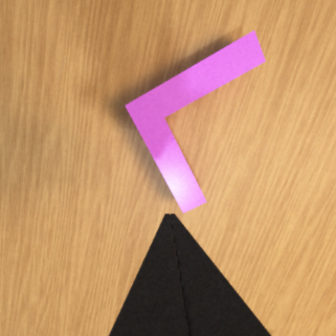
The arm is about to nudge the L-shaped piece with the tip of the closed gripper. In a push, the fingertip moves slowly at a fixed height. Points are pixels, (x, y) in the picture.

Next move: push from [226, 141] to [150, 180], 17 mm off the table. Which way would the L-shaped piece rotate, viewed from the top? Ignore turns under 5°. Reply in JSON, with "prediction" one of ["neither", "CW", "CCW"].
{"prediction": "CW"}
